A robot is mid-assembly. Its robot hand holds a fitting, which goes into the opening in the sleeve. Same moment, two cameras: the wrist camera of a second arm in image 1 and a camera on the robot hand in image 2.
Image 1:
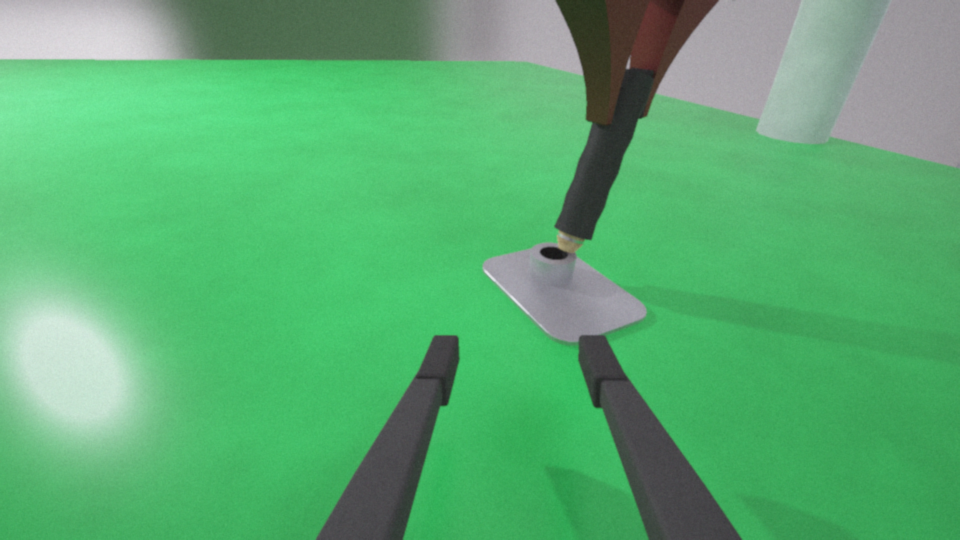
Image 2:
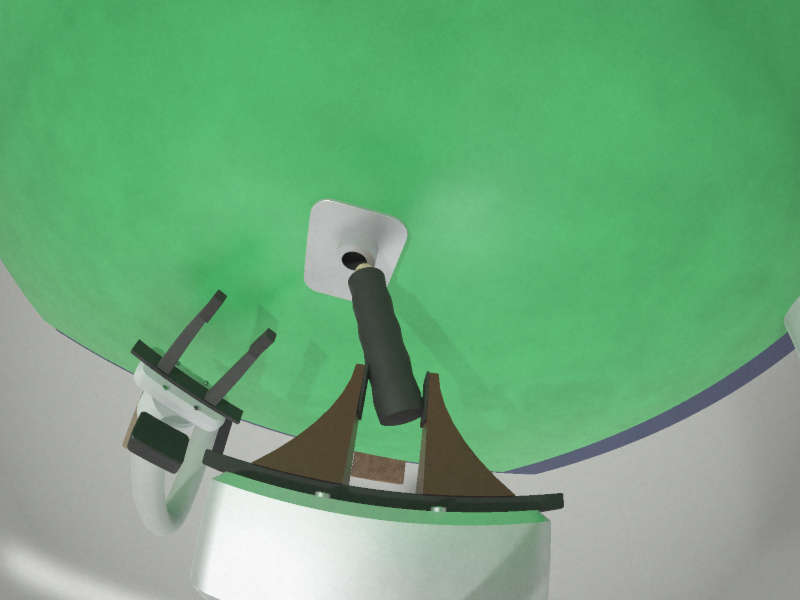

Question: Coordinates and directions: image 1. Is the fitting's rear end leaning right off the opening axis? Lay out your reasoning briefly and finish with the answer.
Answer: Tip at (566, 250)
50 mm back along its center line: (605, 149)
If it were straight, that would be at (583, 148)
The difference has a component of 22.5 px right
At about 2.3 px/mm, that's 22.5 / 2.3 = 9.8 mm
Its rear end leans asin(9.8 / 50) = 11° that way, so its tip points left
So: yes
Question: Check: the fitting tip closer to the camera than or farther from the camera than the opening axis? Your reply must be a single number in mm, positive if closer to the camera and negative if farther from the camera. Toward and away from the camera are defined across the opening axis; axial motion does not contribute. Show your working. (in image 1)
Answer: Image 1: tip at (566, 250), opening at (553, 253)
Image 2: tip at (363, 268), opening at (354, 261)
Let g be the gap along the axis, d the offset away from image 1's camera, and s the offset to the right in image 1
s ≈ 5.8 mm
In image 1 it looks 2.4 mm out along the axis: 0.88 g + 0.47 d - 0.01 s = 2.4
In image 2 it looks 2.4 mm out along the axis: 0.71 g - 0.54 d + 0.46 s = 2.4
Solving: g = 1.5 mm, d = 2.4 mm
So: -2.4
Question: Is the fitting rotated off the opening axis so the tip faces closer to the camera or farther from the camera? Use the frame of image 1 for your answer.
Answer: closer
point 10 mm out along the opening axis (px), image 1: (556, 234)
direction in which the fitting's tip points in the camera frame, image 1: [-0.30, 0.91, 0.29]
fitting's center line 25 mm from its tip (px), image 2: (372, 304)
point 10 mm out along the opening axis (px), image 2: (350, 274)
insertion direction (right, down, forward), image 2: [0.10, -0.76, 0.64]
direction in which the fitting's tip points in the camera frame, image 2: [-0.25, -0.75, 0.61]
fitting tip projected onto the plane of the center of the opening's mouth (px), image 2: (364, 266)
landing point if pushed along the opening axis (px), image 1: (565, 252)
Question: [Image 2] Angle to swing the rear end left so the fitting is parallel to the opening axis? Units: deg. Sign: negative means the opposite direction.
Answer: +20
